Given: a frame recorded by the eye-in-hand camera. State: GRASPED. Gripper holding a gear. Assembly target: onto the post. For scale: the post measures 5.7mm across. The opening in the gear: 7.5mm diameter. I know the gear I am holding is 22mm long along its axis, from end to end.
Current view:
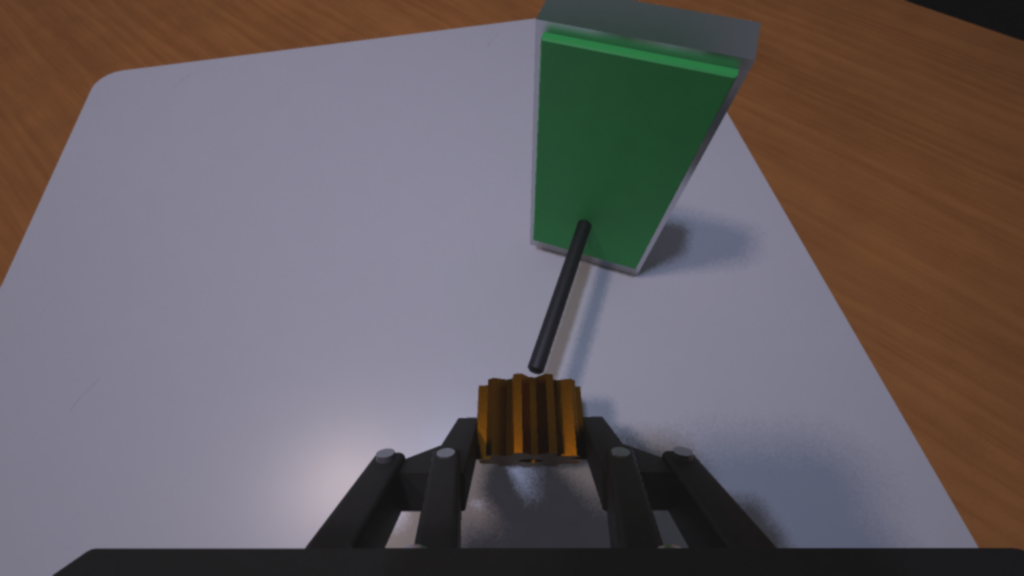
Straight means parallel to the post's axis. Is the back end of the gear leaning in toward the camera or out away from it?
toward

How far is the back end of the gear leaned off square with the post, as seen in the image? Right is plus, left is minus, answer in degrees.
20°

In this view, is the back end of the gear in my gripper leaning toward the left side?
No
